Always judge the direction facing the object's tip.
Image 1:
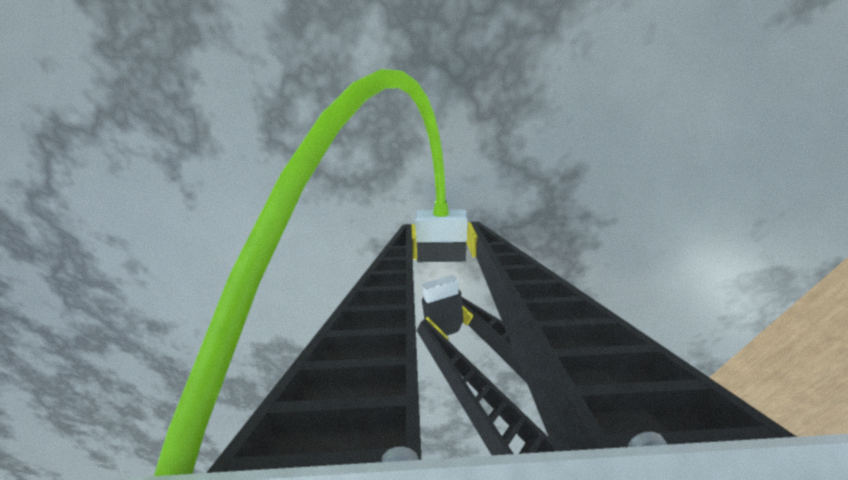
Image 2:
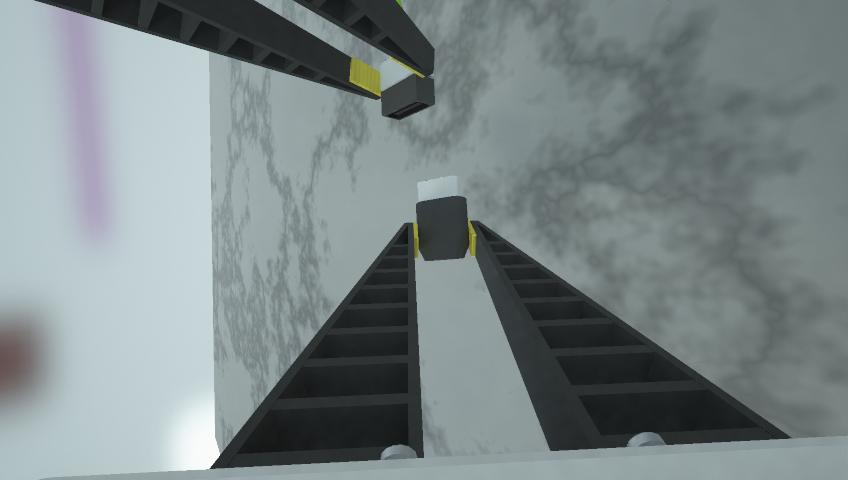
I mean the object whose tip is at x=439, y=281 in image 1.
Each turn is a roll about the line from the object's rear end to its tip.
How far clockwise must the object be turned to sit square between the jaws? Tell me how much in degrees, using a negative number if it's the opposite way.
-29
